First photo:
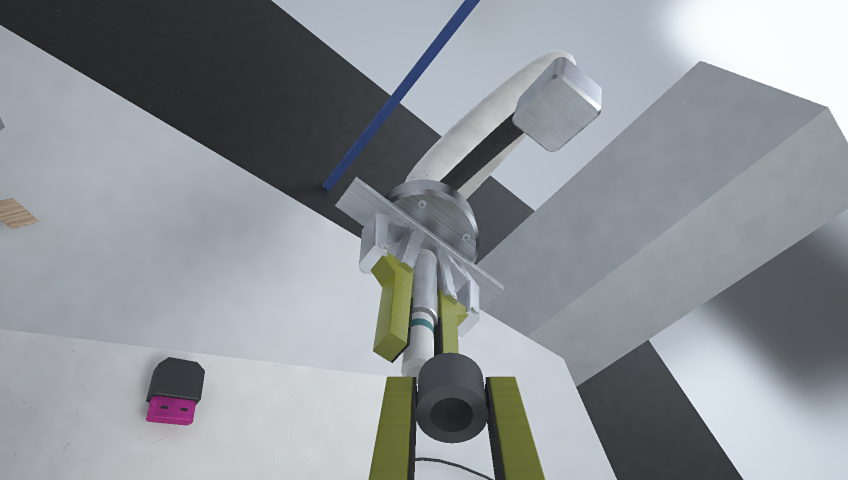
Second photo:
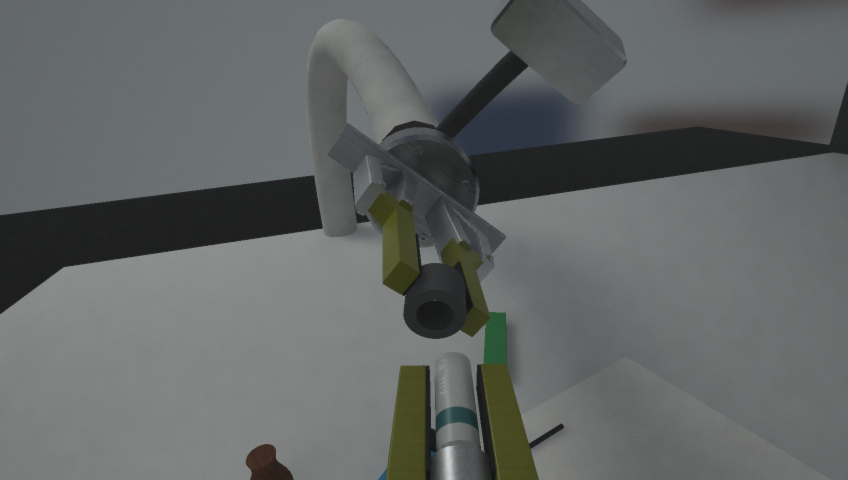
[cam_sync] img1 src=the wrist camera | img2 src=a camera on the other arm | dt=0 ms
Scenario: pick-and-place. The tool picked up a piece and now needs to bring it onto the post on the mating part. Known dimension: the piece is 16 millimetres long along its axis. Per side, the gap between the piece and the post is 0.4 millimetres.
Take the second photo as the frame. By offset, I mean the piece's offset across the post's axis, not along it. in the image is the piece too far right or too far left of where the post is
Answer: too far left
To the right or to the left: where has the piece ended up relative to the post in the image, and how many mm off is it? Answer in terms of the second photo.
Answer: To the left, 5.0 mm
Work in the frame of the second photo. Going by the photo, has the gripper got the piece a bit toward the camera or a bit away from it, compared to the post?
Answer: A bit toward the camera, 11.6 mm.
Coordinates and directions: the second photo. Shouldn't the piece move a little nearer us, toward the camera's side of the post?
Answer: No
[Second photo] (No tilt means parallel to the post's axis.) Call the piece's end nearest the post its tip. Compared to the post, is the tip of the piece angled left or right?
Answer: Left.
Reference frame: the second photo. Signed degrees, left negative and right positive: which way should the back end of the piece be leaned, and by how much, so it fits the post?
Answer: -2.0°
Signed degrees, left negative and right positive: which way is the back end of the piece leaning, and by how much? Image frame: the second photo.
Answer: +2.0°
